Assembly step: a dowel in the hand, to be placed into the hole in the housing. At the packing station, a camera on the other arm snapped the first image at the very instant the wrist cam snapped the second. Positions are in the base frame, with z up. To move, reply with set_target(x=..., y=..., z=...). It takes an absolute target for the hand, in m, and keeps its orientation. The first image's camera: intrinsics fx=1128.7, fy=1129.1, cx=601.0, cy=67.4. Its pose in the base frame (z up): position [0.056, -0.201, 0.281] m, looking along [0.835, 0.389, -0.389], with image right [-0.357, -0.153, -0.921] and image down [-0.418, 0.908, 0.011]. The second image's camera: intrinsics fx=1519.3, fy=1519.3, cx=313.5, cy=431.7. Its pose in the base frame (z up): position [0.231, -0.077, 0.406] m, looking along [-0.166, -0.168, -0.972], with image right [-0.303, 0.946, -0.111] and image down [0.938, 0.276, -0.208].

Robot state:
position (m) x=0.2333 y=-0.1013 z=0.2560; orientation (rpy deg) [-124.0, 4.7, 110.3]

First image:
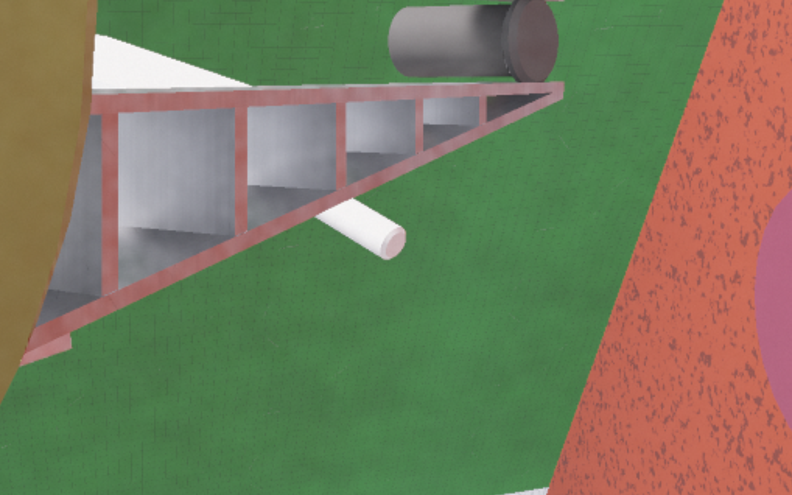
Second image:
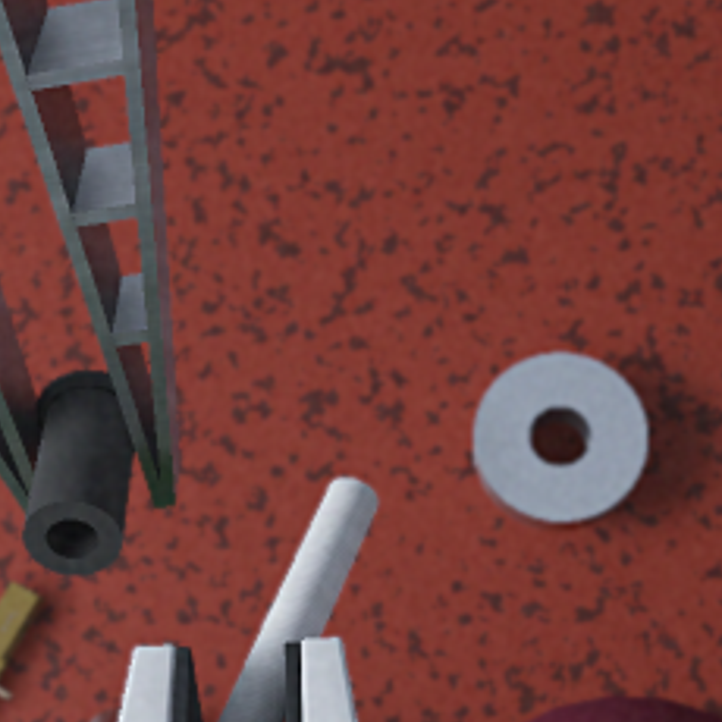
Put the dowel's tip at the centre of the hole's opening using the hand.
set_target(x=0.2473, y=-0.1310, z=0.2532)
